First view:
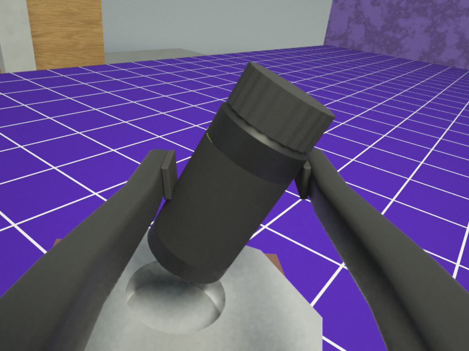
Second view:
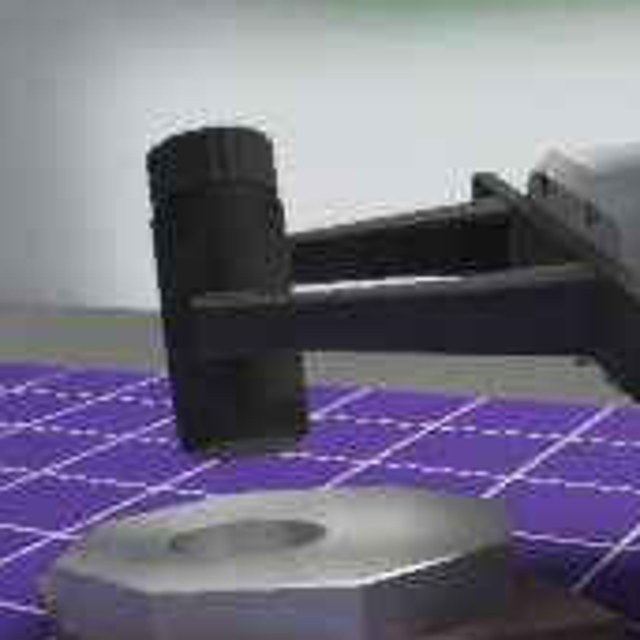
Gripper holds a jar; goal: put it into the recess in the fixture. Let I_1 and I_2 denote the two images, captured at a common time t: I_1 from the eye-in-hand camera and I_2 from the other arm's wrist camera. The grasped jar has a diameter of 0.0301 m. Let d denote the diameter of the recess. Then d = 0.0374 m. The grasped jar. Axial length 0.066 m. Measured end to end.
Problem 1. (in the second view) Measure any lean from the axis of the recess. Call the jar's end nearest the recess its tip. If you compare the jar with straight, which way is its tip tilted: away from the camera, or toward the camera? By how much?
Toward the camera, 18 degrees
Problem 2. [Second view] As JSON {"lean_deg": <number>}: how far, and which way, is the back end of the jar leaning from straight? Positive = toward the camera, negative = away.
{"lean_deg": -18}
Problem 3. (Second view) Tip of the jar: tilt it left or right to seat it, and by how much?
Left by 2°
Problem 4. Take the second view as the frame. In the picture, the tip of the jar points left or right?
right
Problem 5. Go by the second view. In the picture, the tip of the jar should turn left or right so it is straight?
left
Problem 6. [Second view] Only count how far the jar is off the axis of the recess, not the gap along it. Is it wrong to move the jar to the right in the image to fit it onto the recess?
Yes
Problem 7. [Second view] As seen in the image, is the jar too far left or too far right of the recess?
Too far right
